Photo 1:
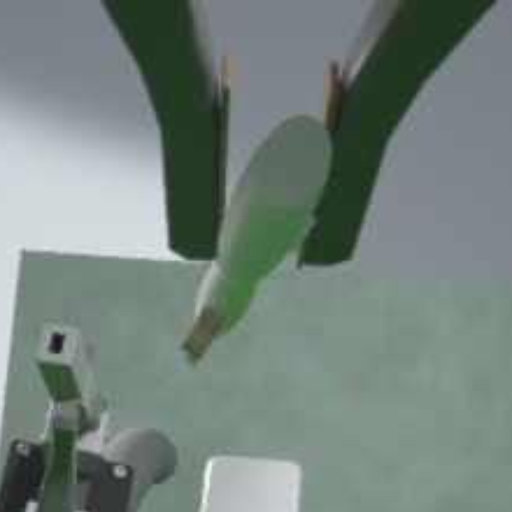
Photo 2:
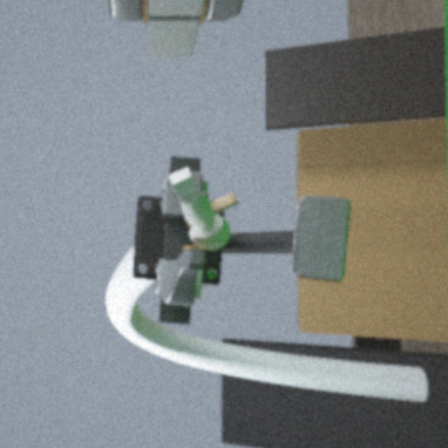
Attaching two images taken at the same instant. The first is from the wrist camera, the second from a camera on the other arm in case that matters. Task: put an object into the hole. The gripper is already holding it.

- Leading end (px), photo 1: [195, 354]
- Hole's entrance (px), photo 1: [56, 343]
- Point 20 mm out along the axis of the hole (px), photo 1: [30, 270]
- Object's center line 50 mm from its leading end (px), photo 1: [267, 214]
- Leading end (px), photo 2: [180, 175]
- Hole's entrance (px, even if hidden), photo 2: [170, 40]
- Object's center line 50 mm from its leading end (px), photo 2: [210, 233]
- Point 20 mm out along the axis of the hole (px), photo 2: [166, 78]
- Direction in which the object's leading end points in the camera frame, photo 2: [-0.29, -0.28, -0.91]
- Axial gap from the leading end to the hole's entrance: 4.3 mm
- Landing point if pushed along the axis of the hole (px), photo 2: [181, 172]
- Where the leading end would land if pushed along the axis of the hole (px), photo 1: [195, 367]
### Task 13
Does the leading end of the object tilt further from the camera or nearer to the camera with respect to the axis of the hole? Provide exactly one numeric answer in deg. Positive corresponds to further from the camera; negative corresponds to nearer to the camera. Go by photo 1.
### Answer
21
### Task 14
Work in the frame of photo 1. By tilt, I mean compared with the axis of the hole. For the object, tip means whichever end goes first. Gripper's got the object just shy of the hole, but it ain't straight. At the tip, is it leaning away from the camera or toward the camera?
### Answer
Away
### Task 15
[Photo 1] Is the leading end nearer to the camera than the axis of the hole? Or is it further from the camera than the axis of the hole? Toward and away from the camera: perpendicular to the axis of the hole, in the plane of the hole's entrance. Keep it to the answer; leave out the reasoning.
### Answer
Nearer
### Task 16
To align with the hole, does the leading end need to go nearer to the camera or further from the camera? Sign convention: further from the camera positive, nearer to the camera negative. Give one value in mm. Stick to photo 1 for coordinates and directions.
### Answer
12.3
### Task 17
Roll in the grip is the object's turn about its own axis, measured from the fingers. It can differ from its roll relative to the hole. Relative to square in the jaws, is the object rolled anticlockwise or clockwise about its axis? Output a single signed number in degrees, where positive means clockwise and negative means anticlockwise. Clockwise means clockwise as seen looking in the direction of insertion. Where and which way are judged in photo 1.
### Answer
28
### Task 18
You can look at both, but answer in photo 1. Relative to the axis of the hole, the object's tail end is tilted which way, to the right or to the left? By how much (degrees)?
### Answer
Right, 7°
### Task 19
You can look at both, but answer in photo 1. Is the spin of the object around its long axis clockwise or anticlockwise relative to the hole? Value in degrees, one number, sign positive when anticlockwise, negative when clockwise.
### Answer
-22
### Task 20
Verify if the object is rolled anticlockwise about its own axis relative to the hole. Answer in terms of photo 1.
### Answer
No
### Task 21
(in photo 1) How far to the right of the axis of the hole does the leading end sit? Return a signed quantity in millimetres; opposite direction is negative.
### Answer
28.9
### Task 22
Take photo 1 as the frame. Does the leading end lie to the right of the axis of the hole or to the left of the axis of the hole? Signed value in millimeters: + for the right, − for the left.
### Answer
28.9
